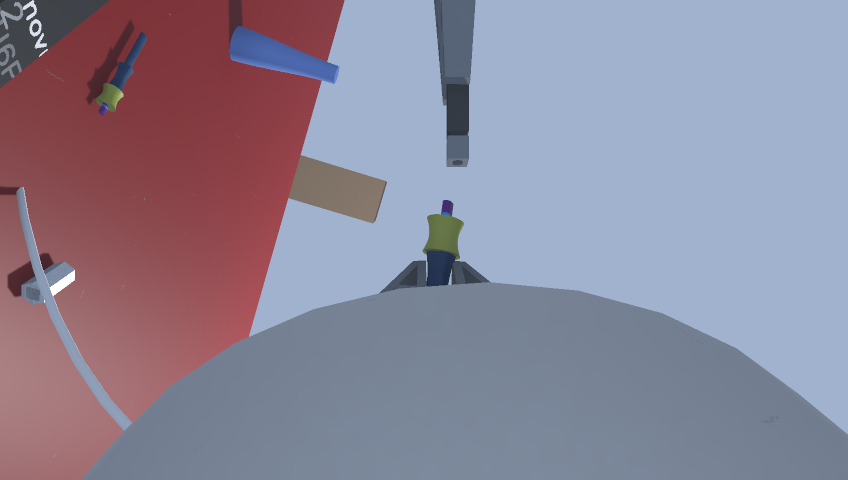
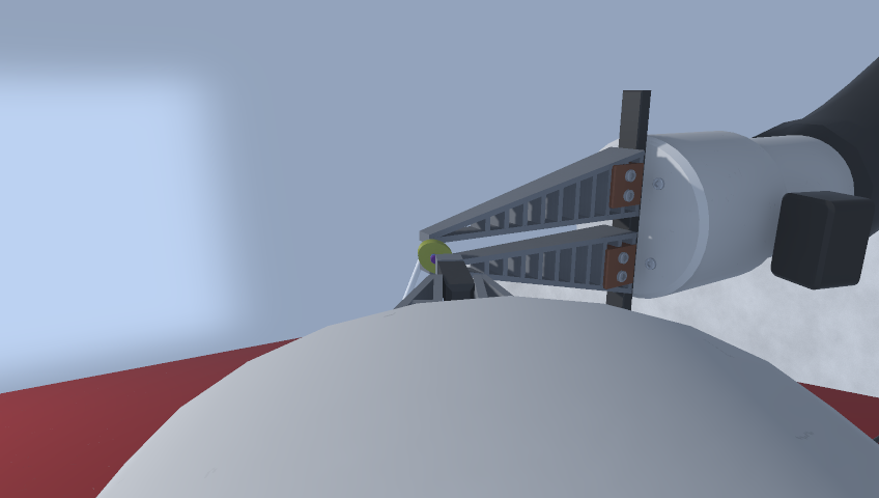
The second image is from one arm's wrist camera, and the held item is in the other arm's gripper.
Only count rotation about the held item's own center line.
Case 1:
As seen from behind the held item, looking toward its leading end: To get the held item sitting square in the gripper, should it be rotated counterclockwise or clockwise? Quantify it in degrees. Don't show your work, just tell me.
clockwise, 27°
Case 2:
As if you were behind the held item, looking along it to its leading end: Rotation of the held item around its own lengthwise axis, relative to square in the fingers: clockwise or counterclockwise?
counterclockwise
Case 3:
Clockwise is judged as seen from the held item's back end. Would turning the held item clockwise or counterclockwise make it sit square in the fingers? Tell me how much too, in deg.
clockwise, 27°
